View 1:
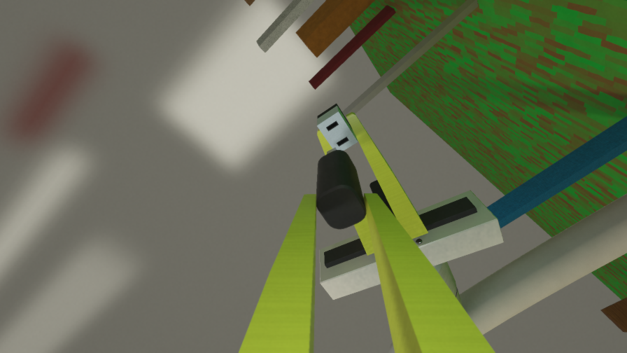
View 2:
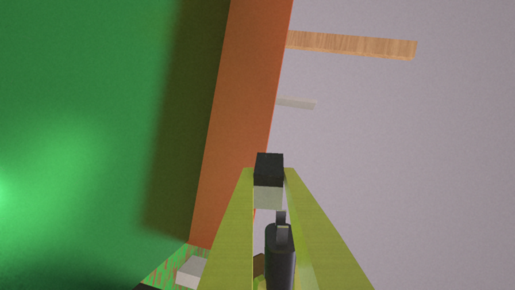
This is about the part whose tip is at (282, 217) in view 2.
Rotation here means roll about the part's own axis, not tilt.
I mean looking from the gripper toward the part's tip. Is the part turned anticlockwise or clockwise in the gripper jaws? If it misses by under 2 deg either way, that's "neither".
anticlockwise
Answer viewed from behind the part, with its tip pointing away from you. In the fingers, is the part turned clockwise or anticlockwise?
anticlockwise
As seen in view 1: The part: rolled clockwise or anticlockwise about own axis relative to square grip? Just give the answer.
anticlockwise
